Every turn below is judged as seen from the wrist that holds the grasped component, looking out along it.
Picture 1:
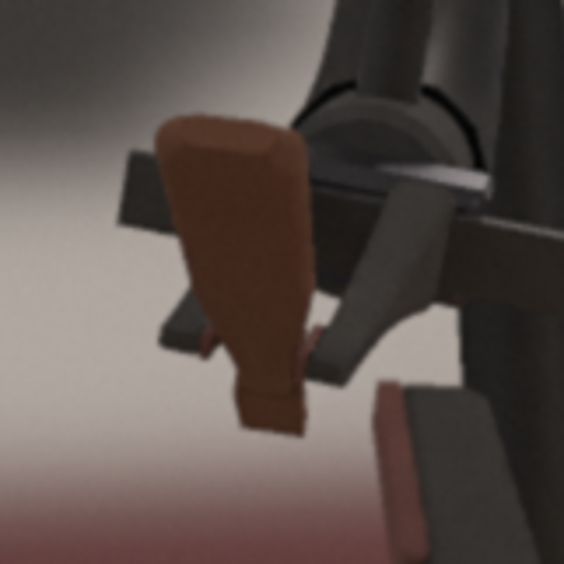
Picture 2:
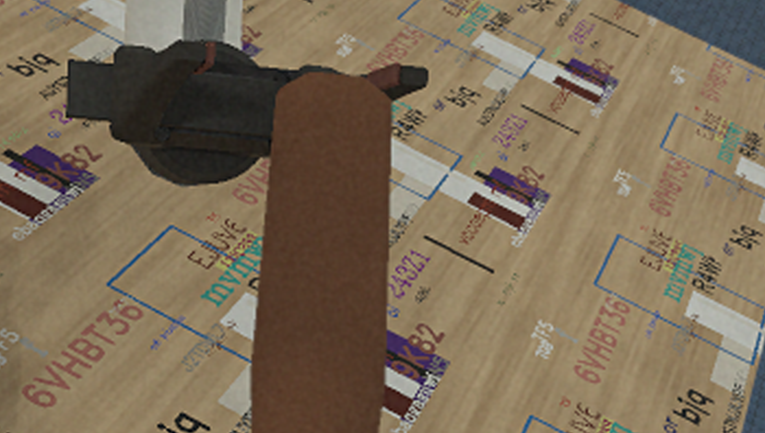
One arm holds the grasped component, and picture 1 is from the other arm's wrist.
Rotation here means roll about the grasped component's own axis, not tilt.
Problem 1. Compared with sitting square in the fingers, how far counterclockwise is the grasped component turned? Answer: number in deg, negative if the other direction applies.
-4.6
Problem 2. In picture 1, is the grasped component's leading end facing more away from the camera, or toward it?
toward
